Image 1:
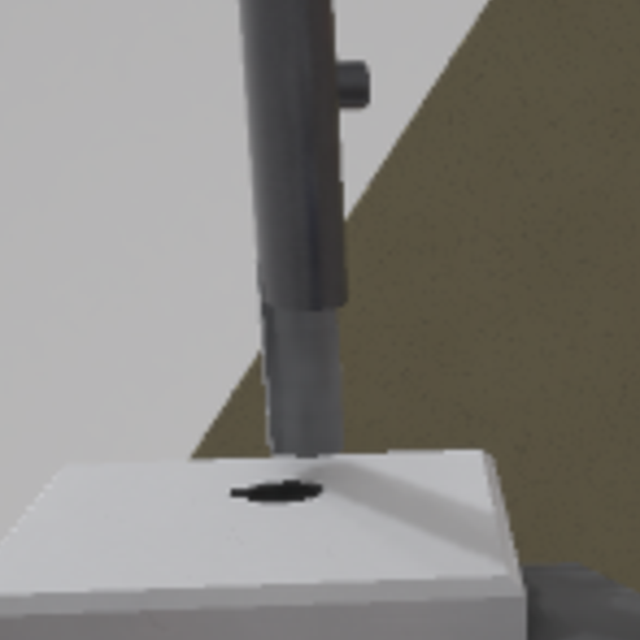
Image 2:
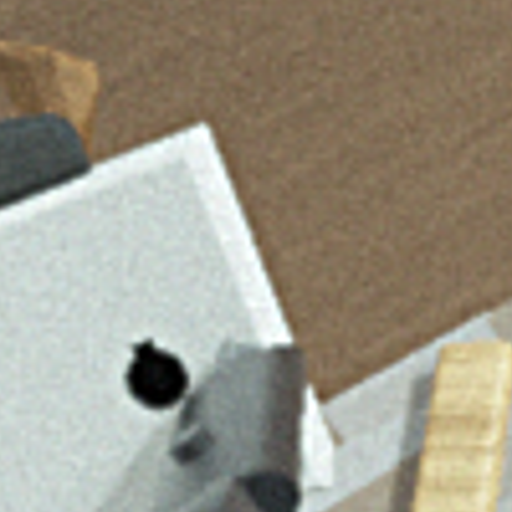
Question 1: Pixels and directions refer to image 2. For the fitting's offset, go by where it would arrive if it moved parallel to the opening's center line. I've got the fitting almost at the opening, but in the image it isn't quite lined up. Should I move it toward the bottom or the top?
bottom
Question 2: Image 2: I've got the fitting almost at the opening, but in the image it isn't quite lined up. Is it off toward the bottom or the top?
top
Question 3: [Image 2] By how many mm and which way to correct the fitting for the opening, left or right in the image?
8.9 mm left
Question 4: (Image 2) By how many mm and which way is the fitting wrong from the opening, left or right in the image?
8.9 mm right
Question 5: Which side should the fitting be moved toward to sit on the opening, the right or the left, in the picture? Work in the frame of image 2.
left
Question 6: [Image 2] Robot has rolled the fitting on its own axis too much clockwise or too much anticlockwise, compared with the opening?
anticlockwise
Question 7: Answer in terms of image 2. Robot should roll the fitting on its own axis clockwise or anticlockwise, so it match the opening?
clockwise
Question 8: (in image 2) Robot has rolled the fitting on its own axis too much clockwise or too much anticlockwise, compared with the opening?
anticlockwise
